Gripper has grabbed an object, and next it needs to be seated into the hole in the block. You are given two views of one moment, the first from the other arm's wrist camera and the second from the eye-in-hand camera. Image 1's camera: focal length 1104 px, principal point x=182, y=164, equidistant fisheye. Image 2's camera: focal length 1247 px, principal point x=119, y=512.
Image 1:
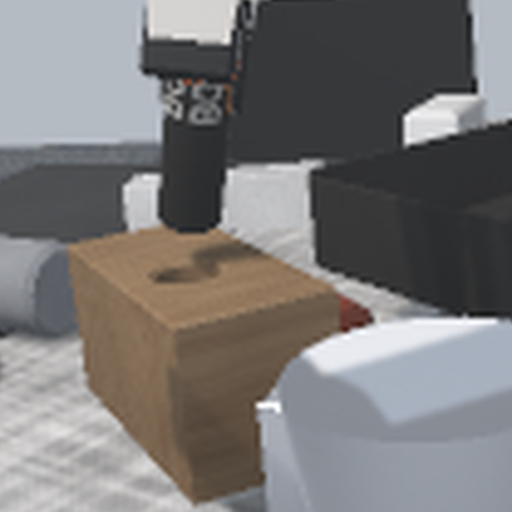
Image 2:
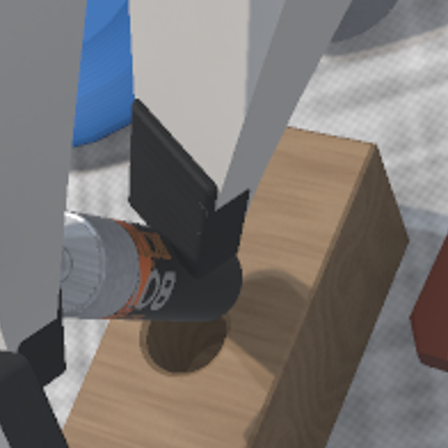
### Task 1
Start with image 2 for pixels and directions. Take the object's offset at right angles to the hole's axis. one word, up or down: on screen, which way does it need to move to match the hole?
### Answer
down
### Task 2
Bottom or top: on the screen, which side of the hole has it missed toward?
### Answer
top
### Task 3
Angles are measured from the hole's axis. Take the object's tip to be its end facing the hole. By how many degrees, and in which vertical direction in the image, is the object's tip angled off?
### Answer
21.3° up
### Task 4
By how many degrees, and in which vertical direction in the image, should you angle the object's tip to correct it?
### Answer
21.3° down
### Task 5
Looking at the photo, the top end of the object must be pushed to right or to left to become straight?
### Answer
right
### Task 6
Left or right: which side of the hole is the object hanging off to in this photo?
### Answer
right
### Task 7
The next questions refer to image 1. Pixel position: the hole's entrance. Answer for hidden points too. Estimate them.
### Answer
x=187, y=271
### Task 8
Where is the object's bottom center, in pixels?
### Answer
x=189, y=216
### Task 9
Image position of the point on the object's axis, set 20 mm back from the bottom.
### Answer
x=196, y=137
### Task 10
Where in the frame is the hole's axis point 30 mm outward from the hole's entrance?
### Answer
x=171, y=133
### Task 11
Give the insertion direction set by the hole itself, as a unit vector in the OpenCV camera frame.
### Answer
[0.11, 0.97, 0.20]
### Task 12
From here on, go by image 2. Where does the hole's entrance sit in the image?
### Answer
x=184, y=331
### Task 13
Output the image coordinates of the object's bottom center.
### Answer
x=204, y=279
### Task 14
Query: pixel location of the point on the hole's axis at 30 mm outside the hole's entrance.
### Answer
x=123, y=257
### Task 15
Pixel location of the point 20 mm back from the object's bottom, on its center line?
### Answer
x=153, y=274
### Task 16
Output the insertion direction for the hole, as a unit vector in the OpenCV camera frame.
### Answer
[0.36, 0.26, 0.90]
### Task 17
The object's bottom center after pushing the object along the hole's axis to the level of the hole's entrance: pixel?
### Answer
x=220, y=303
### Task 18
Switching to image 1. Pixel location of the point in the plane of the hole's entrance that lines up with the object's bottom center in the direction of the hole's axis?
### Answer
x=194, y=260
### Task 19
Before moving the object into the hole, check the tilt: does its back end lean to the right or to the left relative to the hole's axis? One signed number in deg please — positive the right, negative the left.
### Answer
9.6
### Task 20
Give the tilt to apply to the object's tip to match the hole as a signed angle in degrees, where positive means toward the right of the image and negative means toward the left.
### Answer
+9.6°
